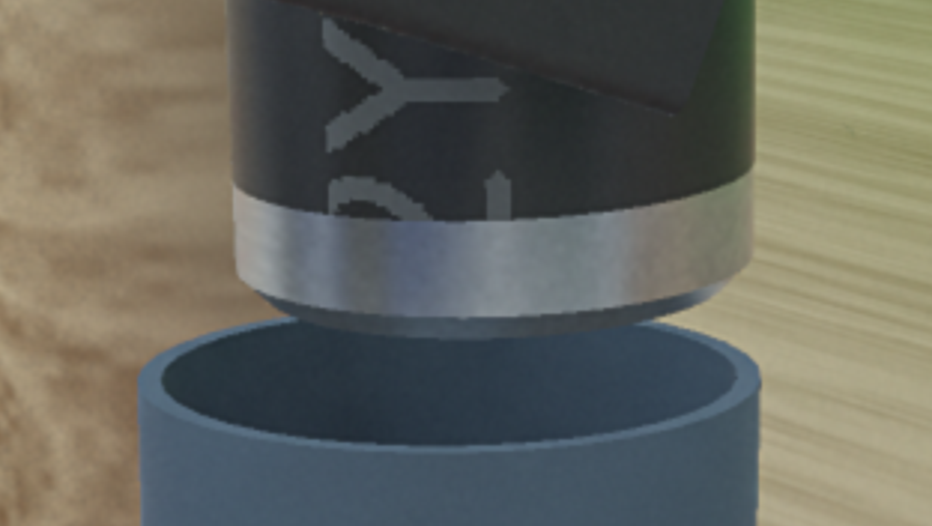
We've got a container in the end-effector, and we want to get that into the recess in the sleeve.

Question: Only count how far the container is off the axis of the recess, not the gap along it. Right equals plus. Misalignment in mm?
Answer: 3 mm

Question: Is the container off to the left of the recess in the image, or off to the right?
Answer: It's off to the right.

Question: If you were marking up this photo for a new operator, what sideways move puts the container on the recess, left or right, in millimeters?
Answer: Left, 3 mm
